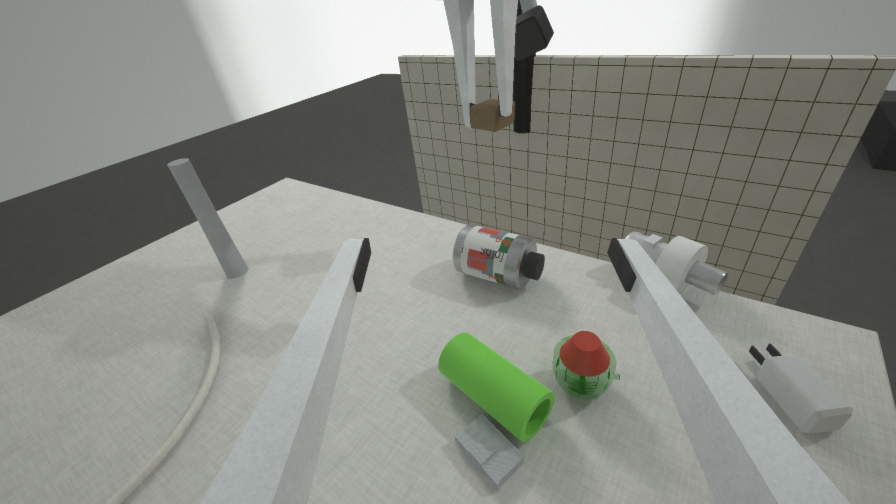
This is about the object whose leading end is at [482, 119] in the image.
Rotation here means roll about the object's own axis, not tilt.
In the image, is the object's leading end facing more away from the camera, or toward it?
toward

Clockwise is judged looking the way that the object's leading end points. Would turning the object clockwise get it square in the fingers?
yes

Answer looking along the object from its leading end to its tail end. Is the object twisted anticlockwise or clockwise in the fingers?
clockwise

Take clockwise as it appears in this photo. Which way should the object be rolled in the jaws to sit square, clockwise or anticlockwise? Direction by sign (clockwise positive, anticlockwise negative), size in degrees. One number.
-23
